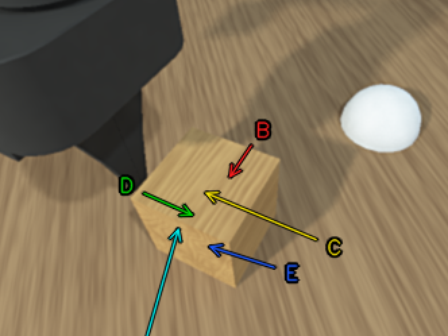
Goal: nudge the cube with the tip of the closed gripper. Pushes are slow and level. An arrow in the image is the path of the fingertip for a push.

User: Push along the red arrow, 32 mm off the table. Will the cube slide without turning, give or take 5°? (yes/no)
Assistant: yes
